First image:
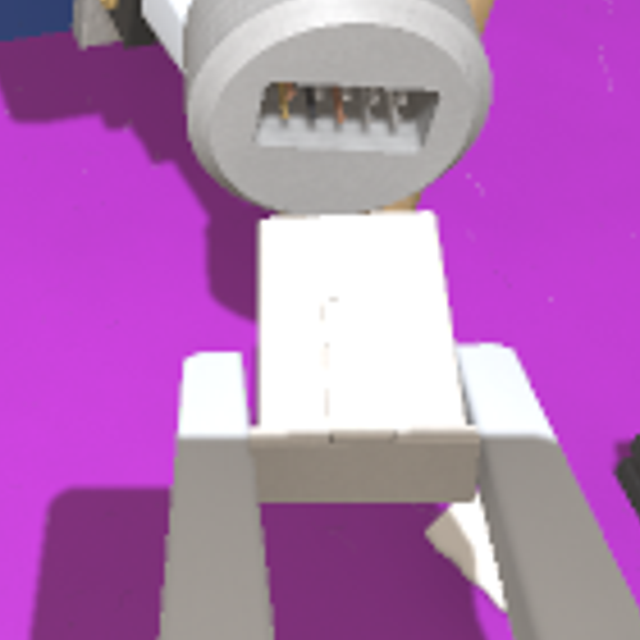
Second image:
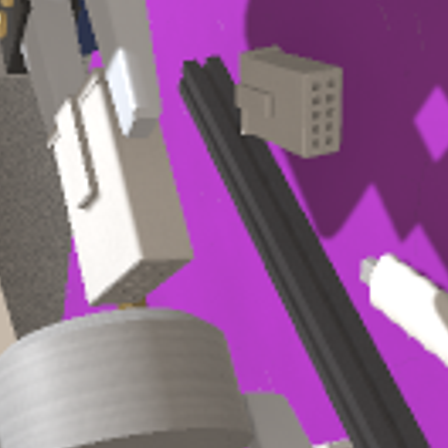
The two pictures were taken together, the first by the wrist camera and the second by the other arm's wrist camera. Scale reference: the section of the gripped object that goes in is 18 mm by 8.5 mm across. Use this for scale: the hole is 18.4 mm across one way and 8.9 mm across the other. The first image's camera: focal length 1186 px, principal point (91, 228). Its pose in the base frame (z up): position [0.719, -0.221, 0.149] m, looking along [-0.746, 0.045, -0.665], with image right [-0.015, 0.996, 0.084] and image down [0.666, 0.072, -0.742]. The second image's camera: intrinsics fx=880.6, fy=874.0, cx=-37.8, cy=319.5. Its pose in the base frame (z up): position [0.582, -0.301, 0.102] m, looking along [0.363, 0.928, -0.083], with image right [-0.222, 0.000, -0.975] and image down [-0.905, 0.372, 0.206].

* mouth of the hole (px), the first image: (345, 118)
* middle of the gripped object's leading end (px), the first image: (346, 241)
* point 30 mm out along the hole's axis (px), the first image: (387, 343)
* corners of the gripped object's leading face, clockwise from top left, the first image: (258, 216), (435, 208), (432, 266), (263, 272)
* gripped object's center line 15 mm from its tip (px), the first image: (354, 351)
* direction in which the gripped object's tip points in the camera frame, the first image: [0.10, -0.70, 0.71]
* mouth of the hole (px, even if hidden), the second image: (89, 350)
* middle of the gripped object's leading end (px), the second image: (139, 283)
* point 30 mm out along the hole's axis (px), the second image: (51, 162)
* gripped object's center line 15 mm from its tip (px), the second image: (116, 188)
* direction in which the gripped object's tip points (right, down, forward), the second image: [0.16, 0.94, -0.29]
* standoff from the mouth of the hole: 9.4 mm
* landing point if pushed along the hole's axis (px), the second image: (153, 345)
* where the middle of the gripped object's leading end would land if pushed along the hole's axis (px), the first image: (336, 180)

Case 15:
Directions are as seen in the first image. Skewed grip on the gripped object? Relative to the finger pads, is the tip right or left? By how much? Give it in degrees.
6° right

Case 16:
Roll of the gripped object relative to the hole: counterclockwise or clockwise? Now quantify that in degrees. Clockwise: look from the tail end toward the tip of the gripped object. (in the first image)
12° counterclockwise

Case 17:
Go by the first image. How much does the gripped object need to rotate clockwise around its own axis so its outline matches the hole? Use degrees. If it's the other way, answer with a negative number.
+12

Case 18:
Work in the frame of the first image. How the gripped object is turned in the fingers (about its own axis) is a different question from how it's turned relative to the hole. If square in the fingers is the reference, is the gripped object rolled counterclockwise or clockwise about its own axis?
counterclockwise

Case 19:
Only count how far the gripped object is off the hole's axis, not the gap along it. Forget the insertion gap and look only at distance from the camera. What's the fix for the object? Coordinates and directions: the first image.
Move it toward the camera.

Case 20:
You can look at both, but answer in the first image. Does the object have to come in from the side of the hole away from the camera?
Yes

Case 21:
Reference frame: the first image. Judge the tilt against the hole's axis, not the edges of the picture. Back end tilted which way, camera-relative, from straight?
Toward the camera.

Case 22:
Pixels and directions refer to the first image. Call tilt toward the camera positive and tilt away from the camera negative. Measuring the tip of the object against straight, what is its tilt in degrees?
-3°

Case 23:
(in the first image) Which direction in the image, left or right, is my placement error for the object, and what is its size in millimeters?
Left, 2.1 mm

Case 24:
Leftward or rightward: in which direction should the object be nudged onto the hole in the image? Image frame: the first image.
Rightward
